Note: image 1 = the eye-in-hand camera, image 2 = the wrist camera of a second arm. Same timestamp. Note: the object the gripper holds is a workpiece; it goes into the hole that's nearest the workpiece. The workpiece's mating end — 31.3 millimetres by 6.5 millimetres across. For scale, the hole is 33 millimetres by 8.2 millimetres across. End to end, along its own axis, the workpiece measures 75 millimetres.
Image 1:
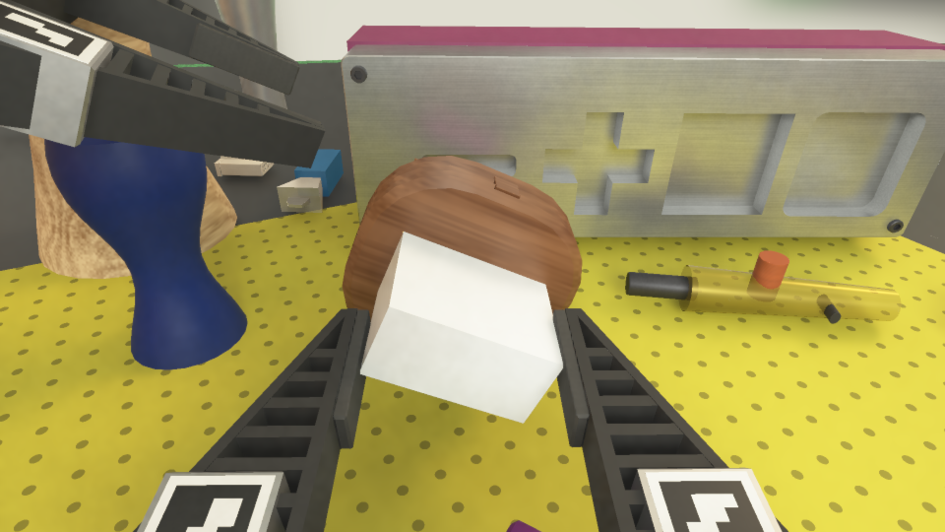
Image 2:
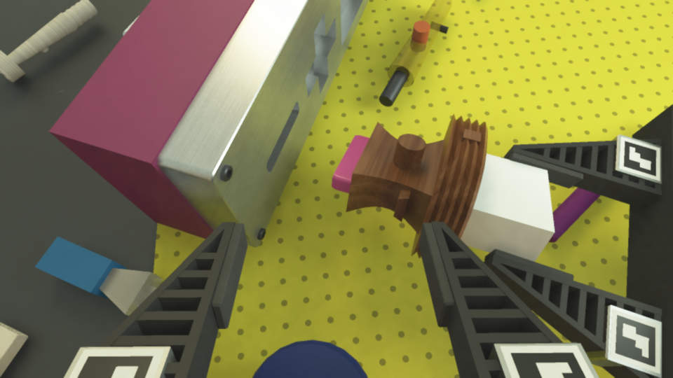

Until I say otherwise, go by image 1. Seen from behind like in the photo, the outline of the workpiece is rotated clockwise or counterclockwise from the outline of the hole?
clockwise
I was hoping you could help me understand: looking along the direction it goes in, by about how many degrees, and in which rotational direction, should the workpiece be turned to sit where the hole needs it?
23° counterclockwise
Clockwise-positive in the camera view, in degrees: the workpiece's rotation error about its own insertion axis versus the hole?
23°
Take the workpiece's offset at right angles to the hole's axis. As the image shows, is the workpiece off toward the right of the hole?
No
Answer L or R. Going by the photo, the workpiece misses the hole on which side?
L
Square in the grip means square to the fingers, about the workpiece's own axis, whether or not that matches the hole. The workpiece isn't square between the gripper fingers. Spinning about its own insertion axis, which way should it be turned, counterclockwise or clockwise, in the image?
counterclockwise
